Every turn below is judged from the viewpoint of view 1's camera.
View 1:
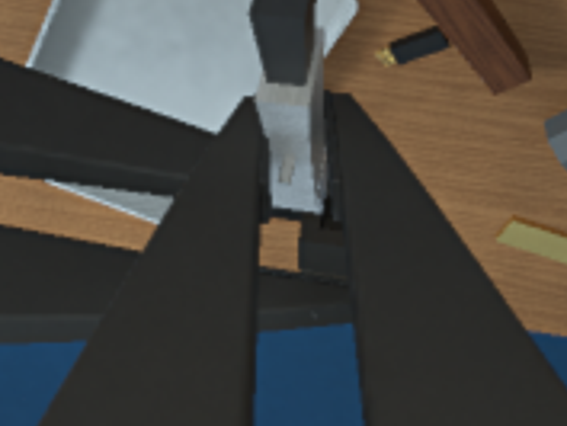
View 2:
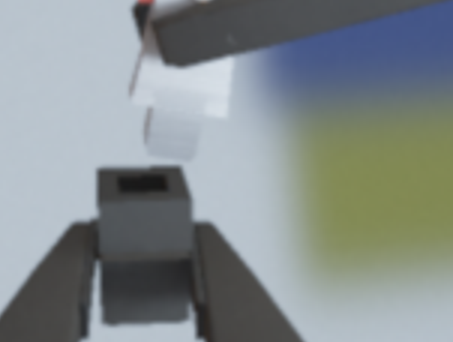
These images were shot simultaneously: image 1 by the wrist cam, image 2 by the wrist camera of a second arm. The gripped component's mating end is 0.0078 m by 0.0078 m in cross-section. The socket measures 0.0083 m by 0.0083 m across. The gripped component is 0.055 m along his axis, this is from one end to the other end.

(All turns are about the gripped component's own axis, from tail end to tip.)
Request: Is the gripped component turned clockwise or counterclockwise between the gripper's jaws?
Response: clockwise
